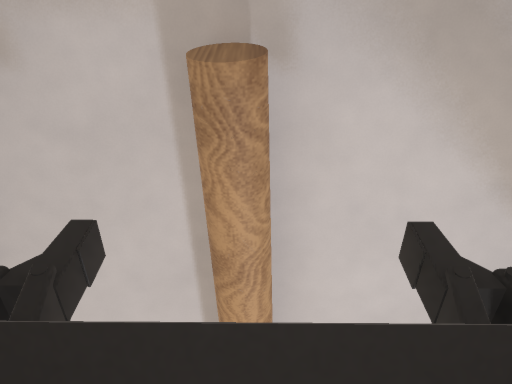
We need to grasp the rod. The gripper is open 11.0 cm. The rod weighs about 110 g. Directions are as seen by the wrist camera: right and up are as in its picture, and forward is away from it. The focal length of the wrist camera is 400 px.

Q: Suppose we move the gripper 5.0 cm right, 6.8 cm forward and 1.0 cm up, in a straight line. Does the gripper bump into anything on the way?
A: Yes.

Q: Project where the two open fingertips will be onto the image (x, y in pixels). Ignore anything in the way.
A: [243, 205] and [449, 206]

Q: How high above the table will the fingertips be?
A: 0.9 cm
